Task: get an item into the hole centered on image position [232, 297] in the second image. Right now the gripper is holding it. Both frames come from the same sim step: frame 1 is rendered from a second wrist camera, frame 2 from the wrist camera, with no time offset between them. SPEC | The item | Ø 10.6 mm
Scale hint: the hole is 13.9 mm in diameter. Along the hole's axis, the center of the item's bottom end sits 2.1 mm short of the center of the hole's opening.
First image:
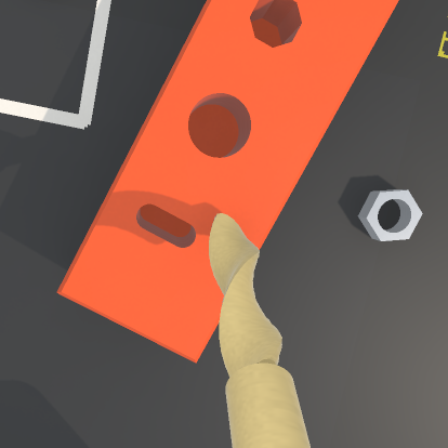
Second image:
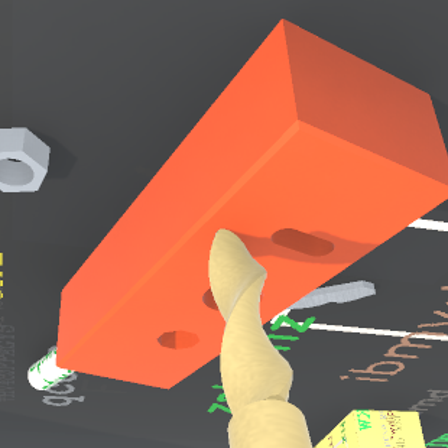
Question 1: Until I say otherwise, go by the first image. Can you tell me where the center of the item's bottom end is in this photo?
(229, 230)
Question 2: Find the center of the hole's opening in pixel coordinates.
(219, 125)
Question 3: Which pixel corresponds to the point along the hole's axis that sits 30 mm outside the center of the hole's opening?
(237, 111)
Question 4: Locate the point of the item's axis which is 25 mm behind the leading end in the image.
(243, 300)
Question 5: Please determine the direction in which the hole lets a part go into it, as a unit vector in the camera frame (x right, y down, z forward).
[-0.03, -0.16, 0.99]
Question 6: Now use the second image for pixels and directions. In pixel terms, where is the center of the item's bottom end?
(232, 248)
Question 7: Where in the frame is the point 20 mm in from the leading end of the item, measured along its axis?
(244, 309)
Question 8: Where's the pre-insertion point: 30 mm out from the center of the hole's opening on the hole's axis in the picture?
(241, 425)
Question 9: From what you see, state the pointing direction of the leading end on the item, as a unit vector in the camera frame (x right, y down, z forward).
[-0.02, -0.56, 0.83]
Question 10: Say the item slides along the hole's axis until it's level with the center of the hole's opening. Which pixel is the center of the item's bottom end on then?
(232, 240)
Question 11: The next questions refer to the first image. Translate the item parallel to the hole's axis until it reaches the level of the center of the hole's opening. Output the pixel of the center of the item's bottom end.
(228, 229)
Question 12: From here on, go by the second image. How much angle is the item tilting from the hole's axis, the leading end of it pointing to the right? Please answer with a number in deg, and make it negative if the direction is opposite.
-3
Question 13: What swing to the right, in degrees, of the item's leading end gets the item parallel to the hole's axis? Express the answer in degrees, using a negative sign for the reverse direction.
3
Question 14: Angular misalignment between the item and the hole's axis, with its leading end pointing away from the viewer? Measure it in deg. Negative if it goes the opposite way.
25
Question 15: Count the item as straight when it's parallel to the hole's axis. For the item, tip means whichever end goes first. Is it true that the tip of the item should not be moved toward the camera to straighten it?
No
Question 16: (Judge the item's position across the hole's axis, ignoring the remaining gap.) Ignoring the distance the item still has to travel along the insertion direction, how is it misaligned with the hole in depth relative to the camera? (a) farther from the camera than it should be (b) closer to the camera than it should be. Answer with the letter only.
b
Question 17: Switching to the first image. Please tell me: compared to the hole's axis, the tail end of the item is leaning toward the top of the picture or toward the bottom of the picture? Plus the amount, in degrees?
25° down
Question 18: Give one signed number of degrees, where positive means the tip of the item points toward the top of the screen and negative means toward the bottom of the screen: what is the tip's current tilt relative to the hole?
25
